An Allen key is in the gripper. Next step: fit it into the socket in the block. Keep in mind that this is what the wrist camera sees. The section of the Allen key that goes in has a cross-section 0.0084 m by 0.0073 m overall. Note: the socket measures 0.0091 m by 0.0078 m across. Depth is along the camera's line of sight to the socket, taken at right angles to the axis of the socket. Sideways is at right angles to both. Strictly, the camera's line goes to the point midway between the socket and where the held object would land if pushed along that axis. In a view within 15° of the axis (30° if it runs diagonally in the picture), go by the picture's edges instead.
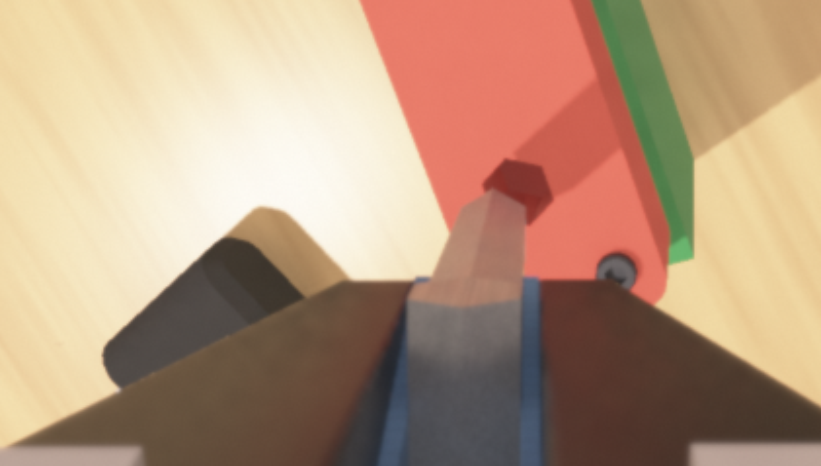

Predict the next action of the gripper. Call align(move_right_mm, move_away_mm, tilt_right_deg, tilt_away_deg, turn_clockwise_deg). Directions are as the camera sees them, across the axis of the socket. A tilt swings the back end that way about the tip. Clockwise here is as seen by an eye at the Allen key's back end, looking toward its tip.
align(0.9, -1.5, -3, 14, -19)

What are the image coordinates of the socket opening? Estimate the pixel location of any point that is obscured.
(517,192)

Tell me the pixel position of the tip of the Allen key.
(493,224)

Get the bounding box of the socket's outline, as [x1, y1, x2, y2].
[482, 158, 552, 225]

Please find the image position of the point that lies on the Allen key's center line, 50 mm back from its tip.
(464,362)

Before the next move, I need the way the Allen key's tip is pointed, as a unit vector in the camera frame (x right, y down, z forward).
[0.00, -0.04, 1.00]

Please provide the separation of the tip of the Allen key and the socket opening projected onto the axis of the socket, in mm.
8 mm

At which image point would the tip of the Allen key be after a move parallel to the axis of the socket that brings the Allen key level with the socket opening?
(506,199)
